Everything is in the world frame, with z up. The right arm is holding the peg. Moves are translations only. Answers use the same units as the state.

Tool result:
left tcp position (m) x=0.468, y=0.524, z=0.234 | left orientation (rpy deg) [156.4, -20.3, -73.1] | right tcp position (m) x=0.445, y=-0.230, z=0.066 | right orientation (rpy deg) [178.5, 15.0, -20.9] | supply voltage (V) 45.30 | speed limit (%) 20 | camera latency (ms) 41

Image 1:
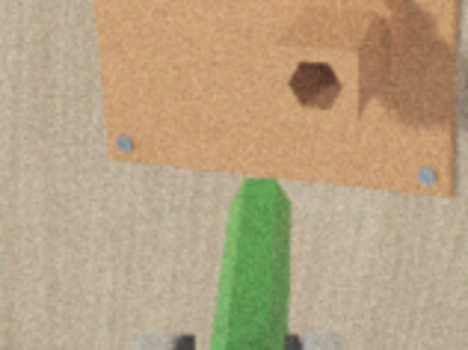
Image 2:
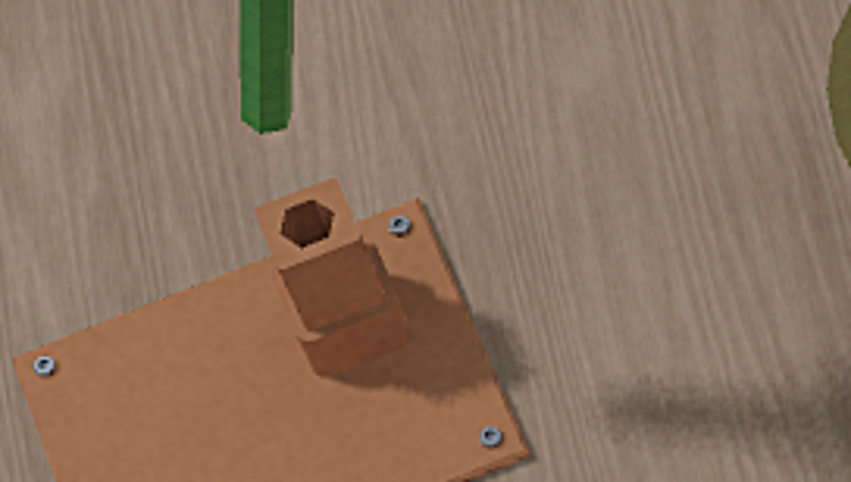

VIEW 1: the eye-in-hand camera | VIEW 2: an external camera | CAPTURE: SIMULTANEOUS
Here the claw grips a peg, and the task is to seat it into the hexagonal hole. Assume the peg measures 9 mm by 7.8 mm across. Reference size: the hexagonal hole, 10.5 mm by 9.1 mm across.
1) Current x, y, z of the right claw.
x=0.445, y=-0.230, z=0.066

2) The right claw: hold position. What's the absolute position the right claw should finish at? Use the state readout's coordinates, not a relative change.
x=0.445, y=-0.230, z=0.066

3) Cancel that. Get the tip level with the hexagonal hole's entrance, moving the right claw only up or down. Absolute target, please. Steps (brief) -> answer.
Now at x=0.445, y=-0.230, z=0.066
Move by x=0.000, y=0.000, z=-0.036
x: 0.445 + 0.000 = 0.445
y: -0.230 + 0.000 = -0.230
z: 0.066 - 0.036 = 0.030
Answer: x=0.445, y=-0.230, z=0.030
